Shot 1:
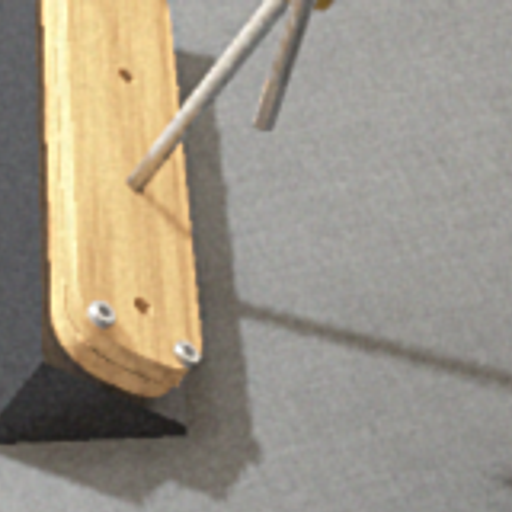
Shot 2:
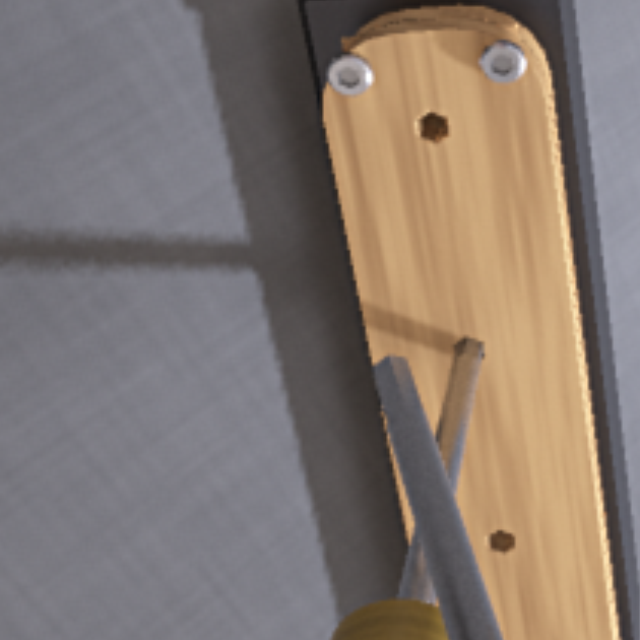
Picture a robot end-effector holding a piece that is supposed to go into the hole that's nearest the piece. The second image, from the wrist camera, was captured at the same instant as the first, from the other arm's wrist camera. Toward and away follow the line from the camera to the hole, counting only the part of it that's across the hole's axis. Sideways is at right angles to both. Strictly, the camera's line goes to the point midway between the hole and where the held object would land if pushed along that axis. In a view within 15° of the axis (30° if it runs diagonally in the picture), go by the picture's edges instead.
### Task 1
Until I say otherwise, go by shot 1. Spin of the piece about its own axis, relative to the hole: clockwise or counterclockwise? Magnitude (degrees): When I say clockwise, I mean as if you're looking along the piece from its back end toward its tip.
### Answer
clockwise, 4.3 degrees
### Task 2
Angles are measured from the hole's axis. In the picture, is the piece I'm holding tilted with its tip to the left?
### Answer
No
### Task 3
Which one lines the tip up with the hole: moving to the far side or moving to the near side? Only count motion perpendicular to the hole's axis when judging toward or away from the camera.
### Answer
near side
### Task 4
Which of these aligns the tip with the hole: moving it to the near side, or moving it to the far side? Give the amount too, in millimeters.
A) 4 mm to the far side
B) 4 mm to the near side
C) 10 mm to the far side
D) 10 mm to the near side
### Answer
D
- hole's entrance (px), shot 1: [143, 306]
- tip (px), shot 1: [262, 126]
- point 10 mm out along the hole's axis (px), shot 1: [169, 276]
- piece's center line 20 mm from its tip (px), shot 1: [293, 31]
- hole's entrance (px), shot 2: [432, 127]
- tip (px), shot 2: [390, 368]
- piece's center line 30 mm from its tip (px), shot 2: [449, 555]
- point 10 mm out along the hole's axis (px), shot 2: [421, 157]
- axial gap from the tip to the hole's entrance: 44 mm
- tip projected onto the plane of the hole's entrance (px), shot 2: [443, 194]
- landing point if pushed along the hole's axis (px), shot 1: [140, 270]
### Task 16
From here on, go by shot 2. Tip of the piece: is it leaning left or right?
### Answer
Left.
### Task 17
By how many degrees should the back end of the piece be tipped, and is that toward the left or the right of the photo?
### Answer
21.5°, toward the left.
